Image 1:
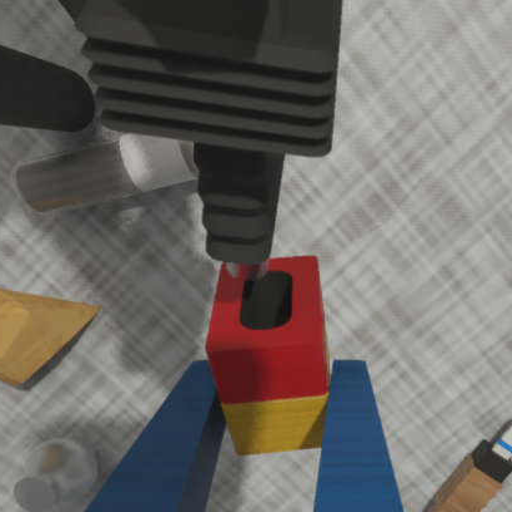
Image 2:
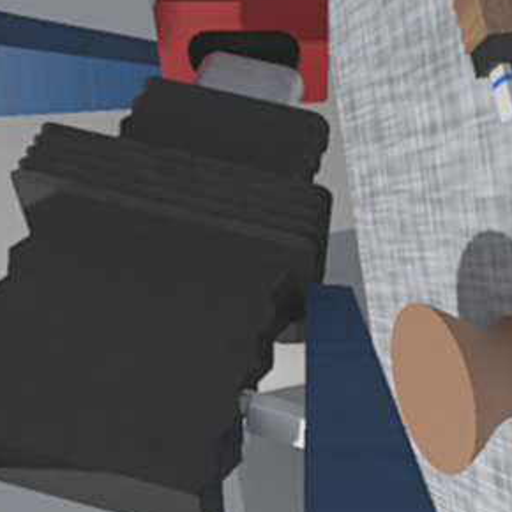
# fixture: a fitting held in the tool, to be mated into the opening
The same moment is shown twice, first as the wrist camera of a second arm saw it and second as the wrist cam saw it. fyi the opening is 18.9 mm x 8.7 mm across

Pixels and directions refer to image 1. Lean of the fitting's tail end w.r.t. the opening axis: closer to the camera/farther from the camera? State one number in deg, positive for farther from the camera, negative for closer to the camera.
-16
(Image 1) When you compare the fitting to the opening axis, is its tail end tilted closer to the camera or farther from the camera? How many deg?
closer, 16 degrees
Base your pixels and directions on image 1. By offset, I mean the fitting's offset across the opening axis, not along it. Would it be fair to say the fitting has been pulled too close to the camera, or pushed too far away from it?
pushed
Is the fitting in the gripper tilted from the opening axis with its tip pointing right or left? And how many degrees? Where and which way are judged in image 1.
left, 6 degrees
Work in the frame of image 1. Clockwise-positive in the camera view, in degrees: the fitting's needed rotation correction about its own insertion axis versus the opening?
-5°
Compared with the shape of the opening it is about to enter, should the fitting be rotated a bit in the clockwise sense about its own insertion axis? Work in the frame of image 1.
No
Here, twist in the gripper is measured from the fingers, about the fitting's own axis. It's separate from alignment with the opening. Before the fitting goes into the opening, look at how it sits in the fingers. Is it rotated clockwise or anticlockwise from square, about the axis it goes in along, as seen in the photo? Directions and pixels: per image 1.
It's rotated clockwise from square.
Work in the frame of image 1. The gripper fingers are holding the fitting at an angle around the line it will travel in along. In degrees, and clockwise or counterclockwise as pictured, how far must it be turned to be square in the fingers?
4 degrees, counterclockwise
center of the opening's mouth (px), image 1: (267, 298)
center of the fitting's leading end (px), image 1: (251, 245)
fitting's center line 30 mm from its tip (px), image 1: (241, 57)
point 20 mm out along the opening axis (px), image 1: (244, 182)
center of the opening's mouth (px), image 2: (244, 55)
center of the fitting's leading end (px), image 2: (254, 75)
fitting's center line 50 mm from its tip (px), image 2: (139, 323)
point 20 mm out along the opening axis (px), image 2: (236, 121)
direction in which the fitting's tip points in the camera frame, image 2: [0.25, -0.81, 0.54]
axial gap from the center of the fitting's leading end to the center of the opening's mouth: 9 mm
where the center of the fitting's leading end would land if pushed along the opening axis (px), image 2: (256, 48)
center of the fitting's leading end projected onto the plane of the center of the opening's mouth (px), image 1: (260, 292)
